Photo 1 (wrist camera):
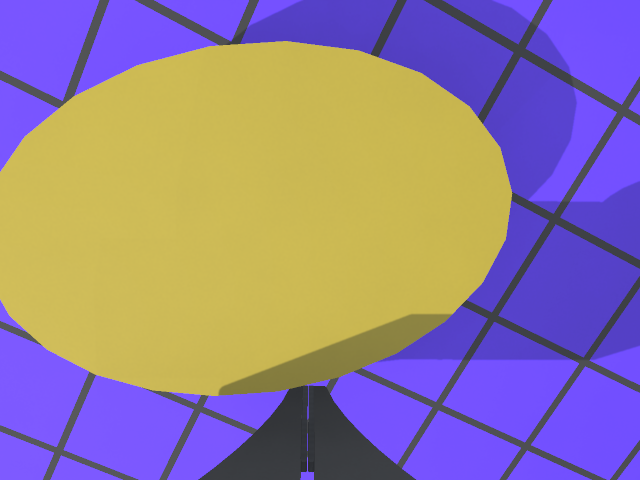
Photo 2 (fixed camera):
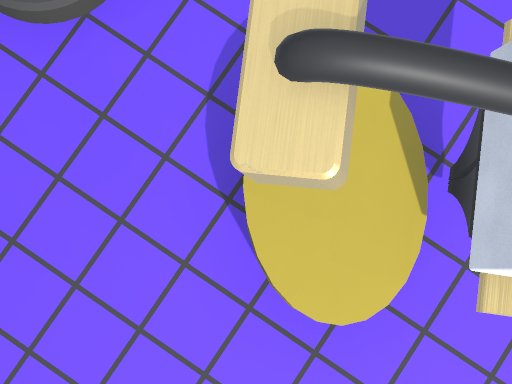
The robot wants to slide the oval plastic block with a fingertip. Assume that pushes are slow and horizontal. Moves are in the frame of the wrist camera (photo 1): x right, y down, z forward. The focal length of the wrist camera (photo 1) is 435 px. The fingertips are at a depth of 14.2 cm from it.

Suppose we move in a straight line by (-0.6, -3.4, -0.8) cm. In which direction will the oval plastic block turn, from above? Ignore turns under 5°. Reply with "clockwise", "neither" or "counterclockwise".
neither
